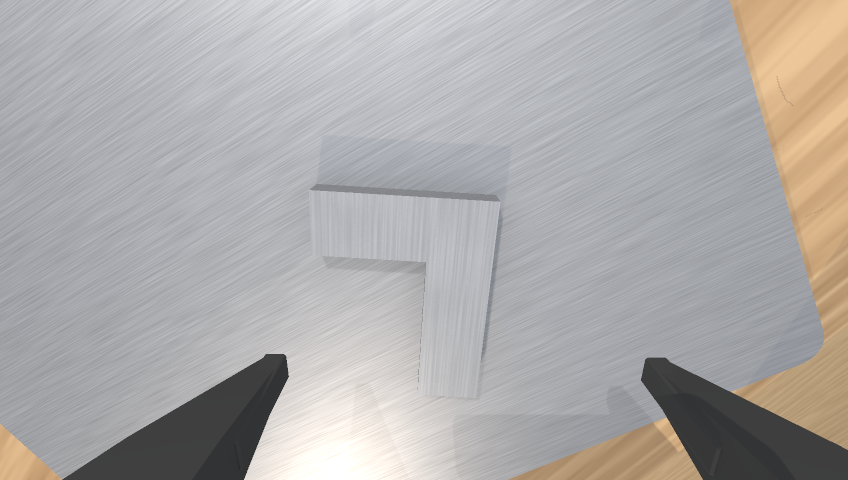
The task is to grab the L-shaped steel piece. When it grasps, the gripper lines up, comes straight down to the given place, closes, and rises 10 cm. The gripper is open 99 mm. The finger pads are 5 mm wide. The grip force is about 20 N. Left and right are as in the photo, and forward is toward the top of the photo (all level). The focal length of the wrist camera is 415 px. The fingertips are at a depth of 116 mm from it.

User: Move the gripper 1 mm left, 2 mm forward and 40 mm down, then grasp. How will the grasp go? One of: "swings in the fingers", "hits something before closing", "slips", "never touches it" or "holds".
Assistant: never touches it

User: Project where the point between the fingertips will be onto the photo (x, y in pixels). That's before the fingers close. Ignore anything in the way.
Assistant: [453, 294]

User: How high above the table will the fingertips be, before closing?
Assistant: 12 mm
